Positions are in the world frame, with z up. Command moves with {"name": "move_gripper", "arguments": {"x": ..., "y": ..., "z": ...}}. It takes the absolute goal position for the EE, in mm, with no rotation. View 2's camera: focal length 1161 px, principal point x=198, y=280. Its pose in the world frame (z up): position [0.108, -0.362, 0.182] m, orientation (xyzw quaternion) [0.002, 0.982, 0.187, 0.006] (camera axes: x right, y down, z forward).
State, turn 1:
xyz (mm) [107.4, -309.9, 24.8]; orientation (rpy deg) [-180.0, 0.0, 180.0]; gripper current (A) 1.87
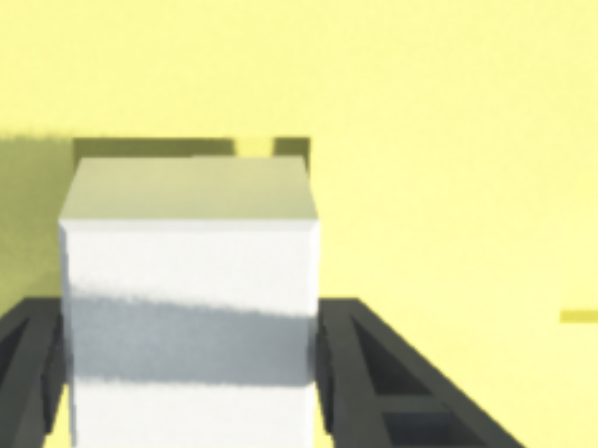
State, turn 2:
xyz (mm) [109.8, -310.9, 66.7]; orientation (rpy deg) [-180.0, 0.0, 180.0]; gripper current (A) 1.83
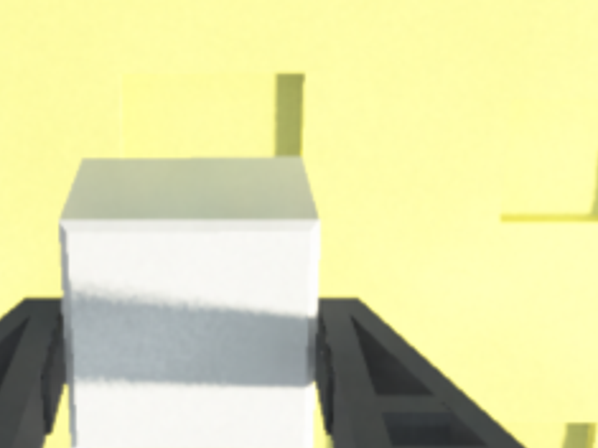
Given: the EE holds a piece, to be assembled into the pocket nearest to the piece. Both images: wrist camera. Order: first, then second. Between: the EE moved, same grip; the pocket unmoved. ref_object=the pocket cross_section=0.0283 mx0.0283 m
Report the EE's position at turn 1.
[107.4, -309.9, 24.8]
